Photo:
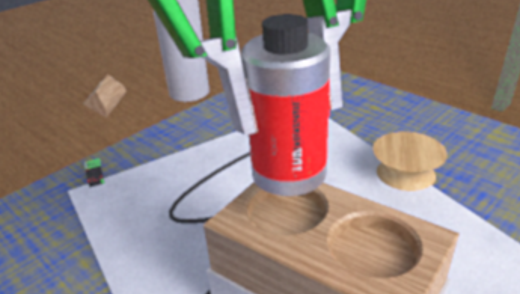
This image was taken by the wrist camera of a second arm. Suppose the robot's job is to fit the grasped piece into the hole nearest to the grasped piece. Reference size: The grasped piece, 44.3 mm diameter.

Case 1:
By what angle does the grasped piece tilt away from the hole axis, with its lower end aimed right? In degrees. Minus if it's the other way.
0.3
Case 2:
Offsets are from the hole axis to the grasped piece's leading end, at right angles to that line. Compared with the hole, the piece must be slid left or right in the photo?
Left
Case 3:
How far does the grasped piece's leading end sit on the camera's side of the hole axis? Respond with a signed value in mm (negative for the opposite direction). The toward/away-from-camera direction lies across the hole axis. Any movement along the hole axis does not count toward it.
4.1
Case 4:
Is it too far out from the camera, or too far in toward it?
Too far in toward the camera, 4.1 mm.
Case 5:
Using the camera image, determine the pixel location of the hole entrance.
(286, 205)
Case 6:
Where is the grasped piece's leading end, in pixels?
(289, 174)
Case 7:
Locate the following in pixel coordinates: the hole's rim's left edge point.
(247, 206)
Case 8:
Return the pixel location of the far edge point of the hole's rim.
(286, 181)
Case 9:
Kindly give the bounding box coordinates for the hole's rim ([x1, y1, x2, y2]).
[247, 181, 325, 232]
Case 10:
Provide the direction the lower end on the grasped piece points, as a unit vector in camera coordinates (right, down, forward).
[0.06, 0.79, 0.61]
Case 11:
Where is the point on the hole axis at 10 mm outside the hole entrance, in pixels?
(286, 193)
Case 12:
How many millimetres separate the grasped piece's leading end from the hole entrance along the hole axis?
27.6 mm
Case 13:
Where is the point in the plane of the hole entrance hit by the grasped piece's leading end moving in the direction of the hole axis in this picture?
(289, 209)
